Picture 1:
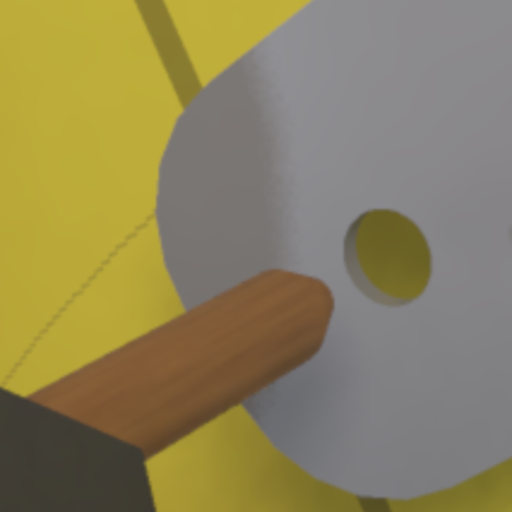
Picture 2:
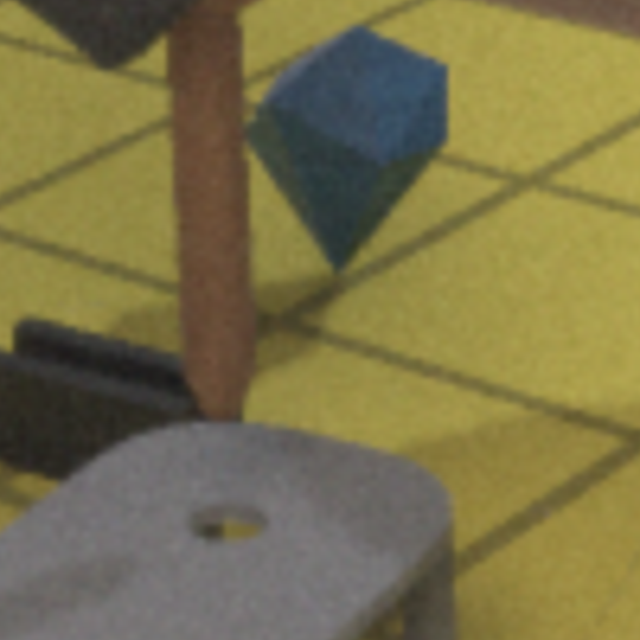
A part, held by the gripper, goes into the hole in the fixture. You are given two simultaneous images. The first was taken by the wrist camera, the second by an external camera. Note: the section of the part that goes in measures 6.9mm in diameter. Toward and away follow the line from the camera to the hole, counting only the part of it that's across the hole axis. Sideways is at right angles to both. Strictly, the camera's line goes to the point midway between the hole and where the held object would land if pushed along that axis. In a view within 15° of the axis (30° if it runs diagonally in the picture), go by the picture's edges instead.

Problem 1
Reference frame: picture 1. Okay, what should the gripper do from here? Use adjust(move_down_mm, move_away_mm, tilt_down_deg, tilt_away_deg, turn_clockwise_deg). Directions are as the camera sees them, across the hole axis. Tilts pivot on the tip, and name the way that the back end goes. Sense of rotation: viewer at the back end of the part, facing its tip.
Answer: adjust(0.0, 0.0, 0, 0, 0)
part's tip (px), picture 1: [313, 300]
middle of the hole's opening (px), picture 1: [386, 258]
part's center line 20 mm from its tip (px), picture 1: [149, 394]
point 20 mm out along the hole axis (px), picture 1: [242, 340]
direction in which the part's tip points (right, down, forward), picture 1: [0.55, -0.38, 0.74]
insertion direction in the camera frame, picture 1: [0.55, -0.38, 0.74]
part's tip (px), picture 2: [222, 412]
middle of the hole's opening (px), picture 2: [227, 522]
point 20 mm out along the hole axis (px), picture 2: [217, 317]
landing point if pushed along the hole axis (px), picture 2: [227, 522]
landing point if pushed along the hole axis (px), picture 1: [386, 258]
